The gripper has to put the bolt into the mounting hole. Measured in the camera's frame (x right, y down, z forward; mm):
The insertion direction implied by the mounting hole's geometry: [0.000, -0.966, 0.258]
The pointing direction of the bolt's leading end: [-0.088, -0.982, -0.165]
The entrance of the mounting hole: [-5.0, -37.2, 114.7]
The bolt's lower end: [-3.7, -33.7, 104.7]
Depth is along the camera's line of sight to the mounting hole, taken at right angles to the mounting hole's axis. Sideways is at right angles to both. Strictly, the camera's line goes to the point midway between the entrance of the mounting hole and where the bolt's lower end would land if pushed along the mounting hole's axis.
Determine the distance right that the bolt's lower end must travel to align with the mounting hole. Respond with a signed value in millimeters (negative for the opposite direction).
-1

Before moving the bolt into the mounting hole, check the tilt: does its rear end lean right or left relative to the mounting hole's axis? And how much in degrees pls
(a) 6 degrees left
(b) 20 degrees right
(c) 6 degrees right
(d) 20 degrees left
c

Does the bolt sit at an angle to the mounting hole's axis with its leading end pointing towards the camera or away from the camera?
Towards

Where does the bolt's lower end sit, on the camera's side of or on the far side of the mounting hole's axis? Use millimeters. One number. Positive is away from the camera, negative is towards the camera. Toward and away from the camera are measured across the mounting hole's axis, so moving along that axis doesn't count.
-9
